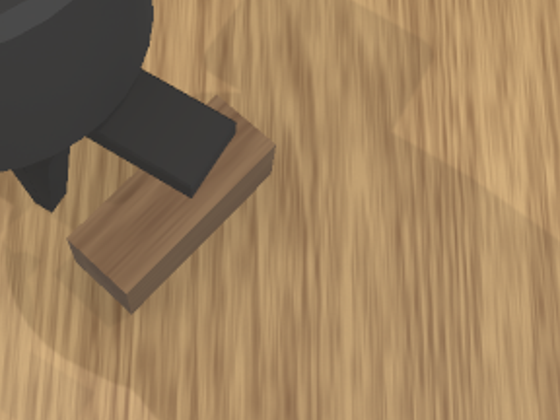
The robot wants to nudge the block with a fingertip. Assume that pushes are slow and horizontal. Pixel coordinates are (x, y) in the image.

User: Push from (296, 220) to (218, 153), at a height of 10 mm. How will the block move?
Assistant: It slides, and turns counterclockwise by about 25° (seen from above).
